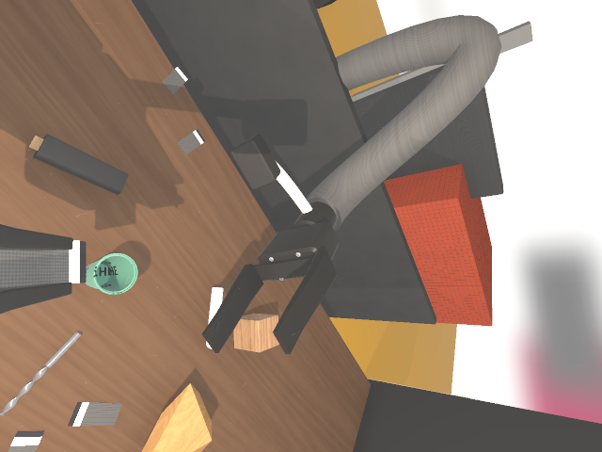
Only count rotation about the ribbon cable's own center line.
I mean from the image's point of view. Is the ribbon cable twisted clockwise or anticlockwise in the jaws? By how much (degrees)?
3.2° anticlockwise
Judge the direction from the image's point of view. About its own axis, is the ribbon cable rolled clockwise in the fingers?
No
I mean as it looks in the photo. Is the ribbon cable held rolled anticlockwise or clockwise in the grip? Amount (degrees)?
3.2° anticlockwise
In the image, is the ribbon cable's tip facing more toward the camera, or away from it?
Away
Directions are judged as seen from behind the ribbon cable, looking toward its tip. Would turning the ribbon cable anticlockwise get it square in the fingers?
No
